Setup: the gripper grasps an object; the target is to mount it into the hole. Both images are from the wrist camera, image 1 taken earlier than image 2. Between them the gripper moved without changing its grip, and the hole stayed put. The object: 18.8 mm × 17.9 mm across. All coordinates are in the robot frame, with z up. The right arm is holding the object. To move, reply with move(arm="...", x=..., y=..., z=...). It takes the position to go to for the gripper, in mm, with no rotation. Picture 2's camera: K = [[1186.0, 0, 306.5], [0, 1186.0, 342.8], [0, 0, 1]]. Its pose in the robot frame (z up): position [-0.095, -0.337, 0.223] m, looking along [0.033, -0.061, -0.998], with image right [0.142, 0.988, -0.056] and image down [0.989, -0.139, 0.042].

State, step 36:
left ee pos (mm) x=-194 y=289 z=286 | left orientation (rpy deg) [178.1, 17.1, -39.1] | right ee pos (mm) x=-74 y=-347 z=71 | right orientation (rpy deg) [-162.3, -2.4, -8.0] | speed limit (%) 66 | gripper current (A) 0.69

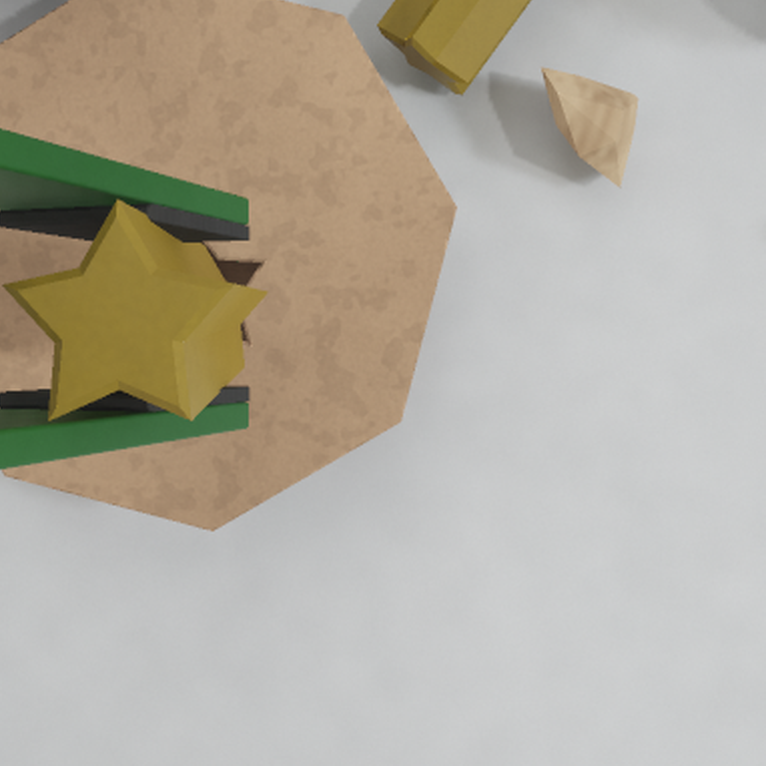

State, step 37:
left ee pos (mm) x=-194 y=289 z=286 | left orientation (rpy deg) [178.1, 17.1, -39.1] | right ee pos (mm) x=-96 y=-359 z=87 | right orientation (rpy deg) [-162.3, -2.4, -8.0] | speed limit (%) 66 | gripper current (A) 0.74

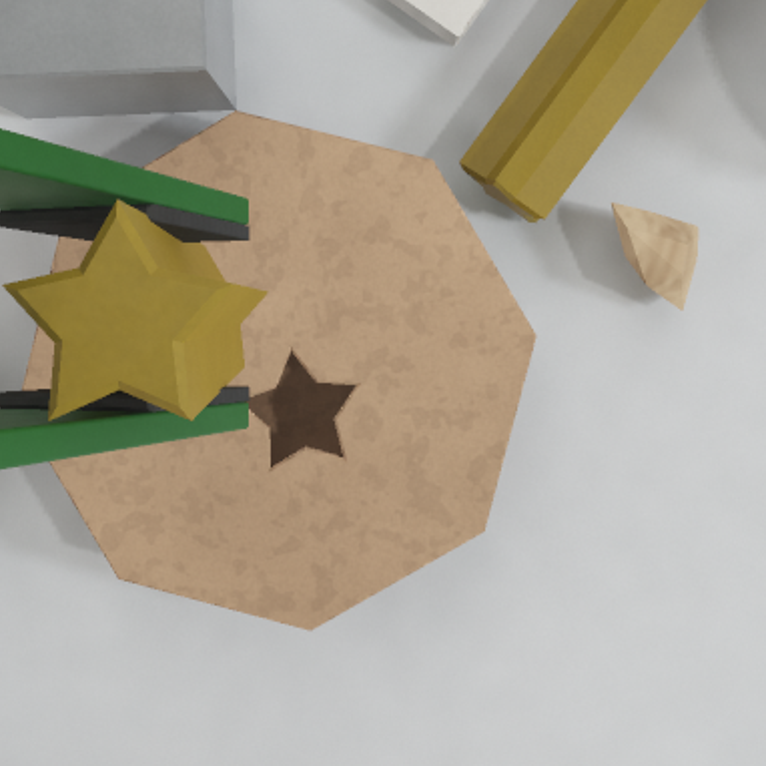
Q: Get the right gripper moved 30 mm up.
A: move(arm="right", x=-96, y=-359, z=117)
